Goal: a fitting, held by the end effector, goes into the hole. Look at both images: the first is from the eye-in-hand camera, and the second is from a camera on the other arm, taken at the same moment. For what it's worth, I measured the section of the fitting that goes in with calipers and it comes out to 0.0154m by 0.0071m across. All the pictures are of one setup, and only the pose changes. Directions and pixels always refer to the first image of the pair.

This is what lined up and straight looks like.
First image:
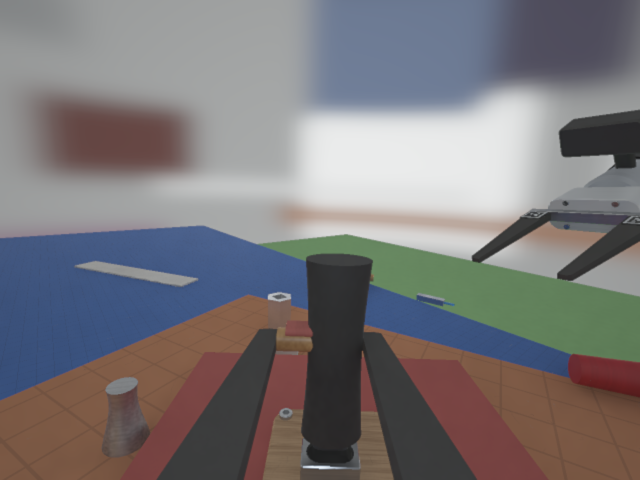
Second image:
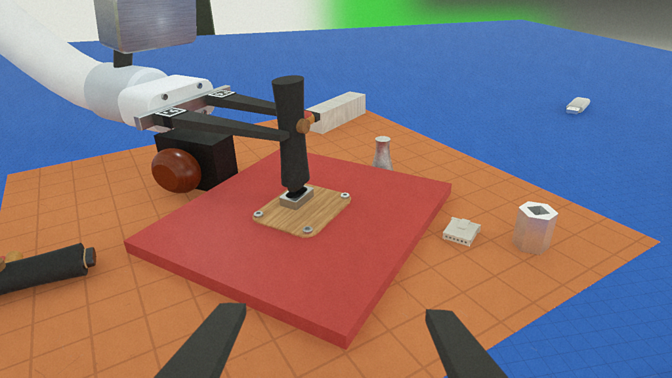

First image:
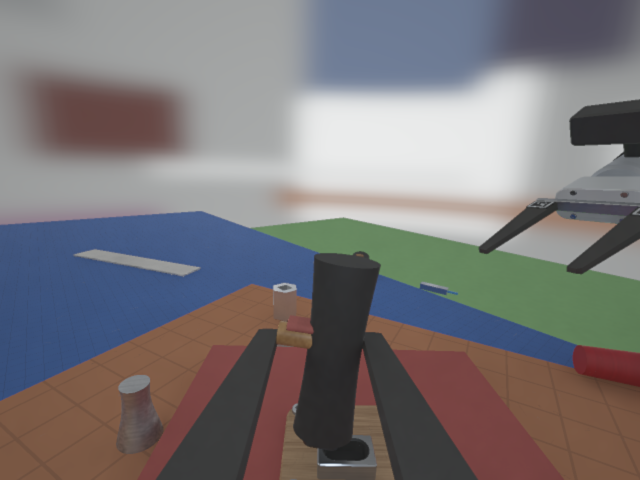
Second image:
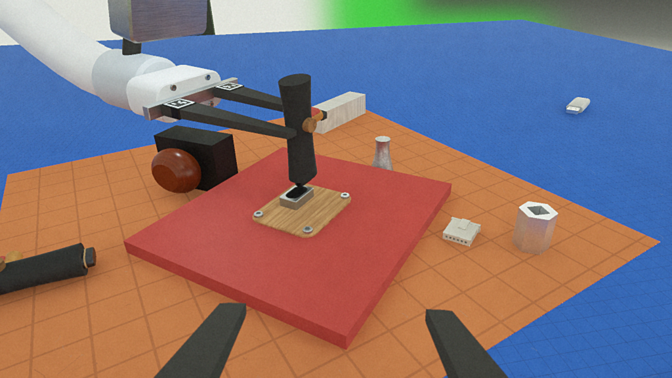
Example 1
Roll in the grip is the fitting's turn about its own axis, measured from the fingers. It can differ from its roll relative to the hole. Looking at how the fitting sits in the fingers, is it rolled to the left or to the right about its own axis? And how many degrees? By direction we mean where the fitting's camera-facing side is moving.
4° left
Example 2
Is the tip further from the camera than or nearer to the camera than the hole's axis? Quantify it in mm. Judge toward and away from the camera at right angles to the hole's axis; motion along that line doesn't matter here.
2 mm nearer
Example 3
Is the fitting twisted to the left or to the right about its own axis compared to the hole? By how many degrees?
5° left
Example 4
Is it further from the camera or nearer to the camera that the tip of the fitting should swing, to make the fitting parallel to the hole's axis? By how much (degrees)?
3° further
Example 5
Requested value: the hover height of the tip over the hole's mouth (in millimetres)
4

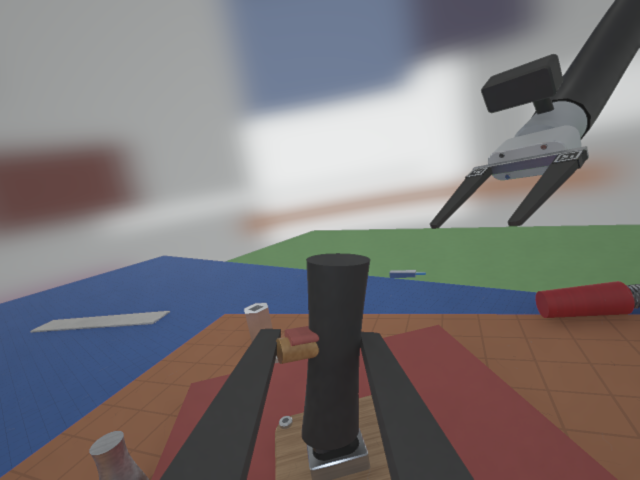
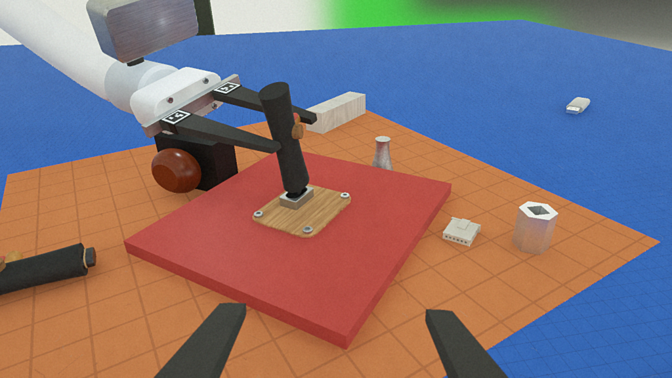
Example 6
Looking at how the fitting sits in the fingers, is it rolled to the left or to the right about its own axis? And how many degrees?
24° right
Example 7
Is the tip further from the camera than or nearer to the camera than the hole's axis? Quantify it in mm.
0 mm
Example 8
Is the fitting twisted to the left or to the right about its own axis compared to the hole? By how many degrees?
16° right
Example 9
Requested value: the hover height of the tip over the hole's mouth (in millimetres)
2

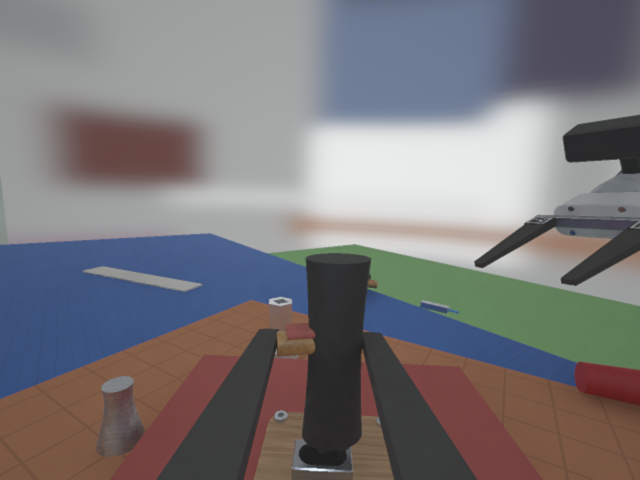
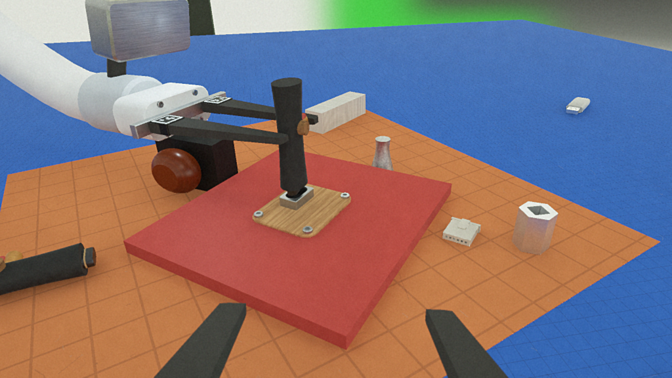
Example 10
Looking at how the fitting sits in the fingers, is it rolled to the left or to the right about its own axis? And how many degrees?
11° right
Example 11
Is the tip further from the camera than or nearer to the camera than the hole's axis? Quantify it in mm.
1 mm further
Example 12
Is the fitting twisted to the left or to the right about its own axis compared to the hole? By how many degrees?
12° right
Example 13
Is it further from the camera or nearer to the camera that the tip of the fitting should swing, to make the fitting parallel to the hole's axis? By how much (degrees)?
0°
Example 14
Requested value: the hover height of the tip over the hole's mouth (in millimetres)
3

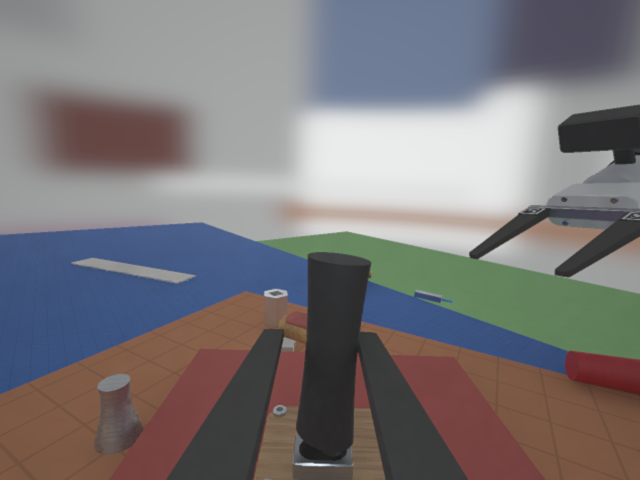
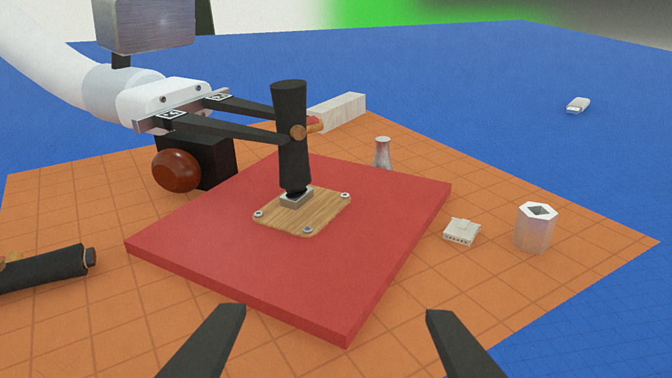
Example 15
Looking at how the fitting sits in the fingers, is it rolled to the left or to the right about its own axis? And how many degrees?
28° left
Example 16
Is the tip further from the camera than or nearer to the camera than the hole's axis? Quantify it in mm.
0 mm
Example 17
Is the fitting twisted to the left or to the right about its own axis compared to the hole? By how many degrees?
28° left
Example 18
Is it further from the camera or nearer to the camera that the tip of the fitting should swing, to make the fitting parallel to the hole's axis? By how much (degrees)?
2° further
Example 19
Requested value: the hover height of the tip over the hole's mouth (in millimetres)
2
